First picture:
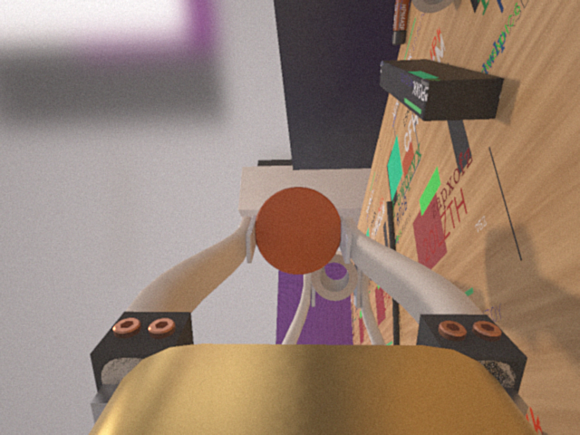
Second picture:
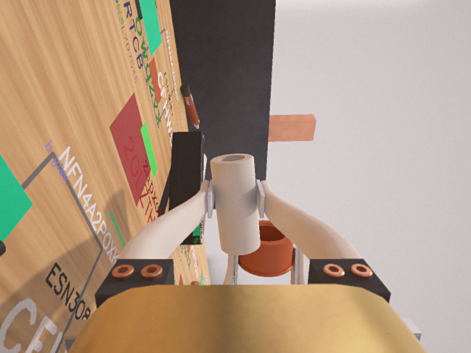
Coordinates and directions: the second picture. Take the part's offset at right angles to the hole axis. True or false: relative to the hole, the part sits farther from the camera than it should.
False
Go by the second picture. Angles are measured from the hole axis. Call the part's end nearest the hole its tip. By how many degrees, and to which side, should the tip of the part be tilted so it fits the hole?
6° to the left
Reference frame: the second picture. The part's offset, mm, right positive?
-18.3 mm
